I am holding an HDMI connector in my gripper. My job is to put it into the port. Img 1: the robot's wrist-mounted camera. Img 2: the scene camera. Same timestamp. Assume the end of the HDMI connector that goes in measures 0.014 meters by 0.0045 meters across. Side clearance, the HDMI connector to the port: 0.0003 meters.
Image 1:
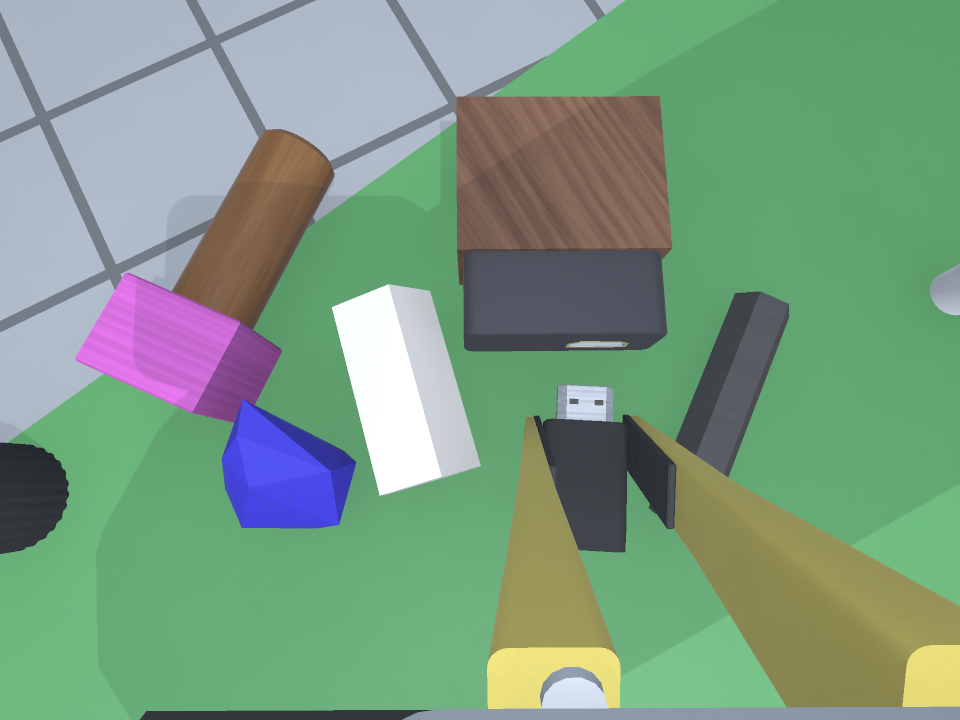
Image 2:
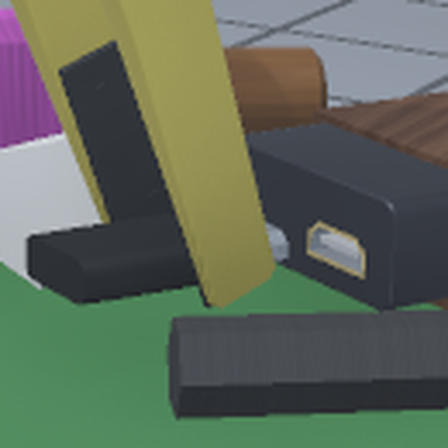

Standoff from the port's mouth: 1.2 cm
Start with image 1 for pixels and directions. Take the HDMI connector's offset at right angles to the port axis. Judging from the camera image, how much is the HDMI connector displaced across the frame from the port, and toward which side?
4 mm toward the left
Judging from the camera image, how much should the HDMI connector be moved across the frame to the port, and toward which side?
4 mm toward the right
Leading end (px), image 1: (585, 386)
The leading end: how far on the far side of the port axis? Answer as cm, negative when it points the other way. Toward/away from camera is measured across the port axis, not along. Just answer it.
-0.4
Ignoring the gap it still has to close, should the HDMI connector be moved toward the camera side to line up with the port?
No
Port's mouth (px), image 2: (336, 248)
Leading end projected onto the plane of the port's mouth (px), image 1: (583, 342)
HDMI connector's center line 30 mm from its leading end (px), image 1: (582, 507)
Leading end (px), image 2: (267, 235)
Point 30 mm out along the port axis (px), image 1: (603, 459)
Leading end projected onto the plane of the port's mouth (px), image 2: (322, 225)
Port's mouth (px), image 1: (597, 344)
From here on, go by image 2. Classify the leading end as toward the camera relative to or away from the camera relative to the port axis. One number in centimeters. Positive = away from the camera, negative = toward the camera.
0.3
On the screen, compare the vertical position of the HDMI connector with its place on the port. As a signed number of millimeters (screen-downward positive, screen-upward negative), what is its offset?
-4 mm
